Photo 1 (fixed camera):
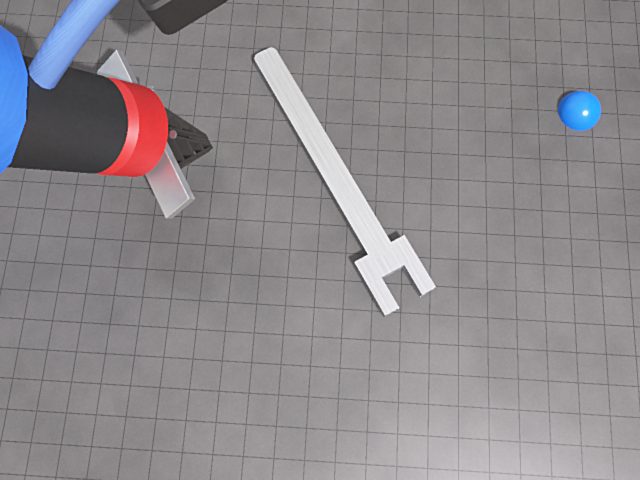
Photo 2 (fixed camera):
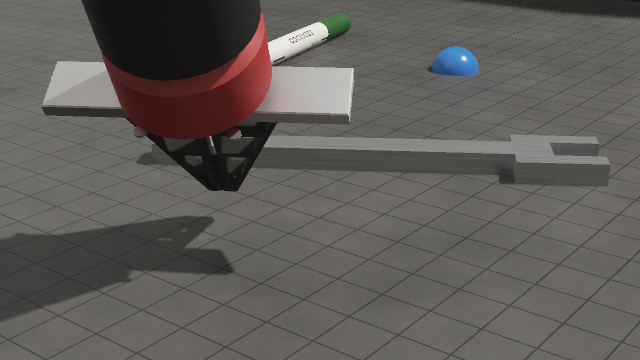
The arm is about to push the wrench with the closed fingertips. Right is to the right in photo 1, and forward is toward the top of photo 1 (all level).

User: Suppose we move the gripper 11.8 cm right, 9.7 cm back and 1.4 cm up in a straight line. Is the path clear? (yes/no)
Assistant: yes
